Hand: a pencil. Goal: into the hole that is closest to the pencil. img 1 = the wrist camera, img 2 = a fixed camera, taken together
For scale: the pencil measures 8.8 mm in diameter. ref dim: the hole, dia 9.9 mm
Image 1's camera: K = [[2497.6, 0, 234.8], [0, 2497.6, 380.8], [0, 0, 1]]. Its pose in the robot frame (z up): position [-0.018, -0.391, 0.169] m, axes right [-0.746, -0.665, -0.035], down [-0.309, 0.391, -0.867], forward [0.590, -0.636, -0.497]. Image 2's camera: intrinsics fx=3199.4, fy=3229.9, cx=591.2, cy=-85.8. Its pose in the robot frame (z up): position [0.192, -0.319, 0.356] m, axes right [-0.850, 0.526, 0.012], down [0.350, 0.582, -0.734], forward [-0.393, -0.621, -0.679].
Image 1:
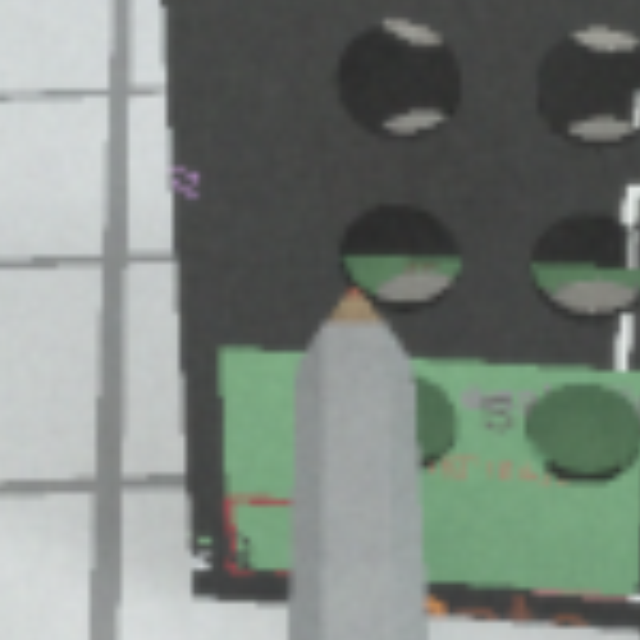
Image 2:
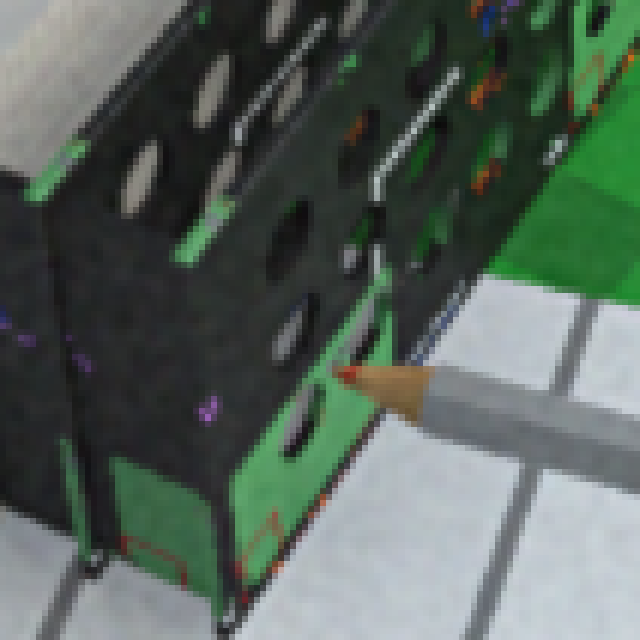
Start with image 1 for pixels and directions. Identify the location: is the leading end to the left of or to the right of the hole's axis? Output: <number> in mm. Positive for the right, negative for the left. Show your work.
Leading end at (353, 293), hole at (399, 259)
Gap along the axis ≈ 6.5 mm
Pushed straight in, it lands at (364, 256)
Its miss has a component of 34.0 px to the left
Scale that way ≈ 12.32 px/mm
Offset = 34.0 / 12.32 = 2.8 mm
=> -2.8
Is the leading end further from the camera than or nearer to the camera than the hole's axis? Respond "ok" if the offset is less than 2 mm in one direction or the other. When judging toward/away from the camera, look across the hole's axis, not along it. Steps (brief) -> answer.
Image 1: leading end at (353, 293), hole at (399, 259)
Image 2: leading end at (333, 371), hole at (296, 333)
Let g be the gap along the axis, d the offset away from image 1's camera, and s the offset to the right in image 1
s ≈ -2.8 mm
In image 1 it looks 3.5 mm out along the axis: 0.47 g + 0.88 d + 0.01 s = 3.5
In image 2 it looks 5.4 mm out along the axis: 0.93 g + 0.24 d + 0.27 s = 5.4
Solving: g = 6.5 mm, d = 0.5 mm
=> ok
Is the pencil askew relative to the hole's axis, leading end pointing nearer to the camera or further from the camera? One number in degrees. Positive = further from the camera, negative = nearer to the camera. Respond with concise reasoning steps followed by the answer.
If it were straight, the pencil would be seen about 29° from end-on
It's seen about 28° from end-on
Its back end leans 29 - 28 = 1° nearer to the camera, so its leading end points further from the camera
=> 1
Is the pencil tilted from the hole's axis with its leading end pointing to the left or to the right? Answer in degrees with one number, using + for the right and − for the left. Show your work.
Leading end at (353, 293)
30 mm back along its center line: (356, 497)
If it were straight, that would be at (294, 495)
The difference has a component of 60.6 px to the right
At about 14.55 px/mm, that's 60.6 / 14.55 = 4.2 mm
Its back end leans asin(4.2 / 30) = 8° that way, so its leading end points to the left
=> -8
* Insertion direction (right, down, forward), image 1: [0.18, -0.49, 0.85]
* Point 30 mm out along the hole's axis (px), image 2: (532, 431)
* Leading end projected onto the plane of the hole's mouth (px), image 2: (283, 350)
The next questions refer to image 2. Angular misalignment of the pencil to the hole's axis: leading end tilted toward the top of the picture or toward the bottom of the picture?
Down
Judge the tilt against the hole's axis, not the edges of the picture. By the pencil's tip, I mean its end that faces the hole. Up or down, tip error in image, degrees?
Down 7°
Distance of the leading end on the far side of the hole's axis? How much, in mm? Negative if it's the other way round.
-1.7
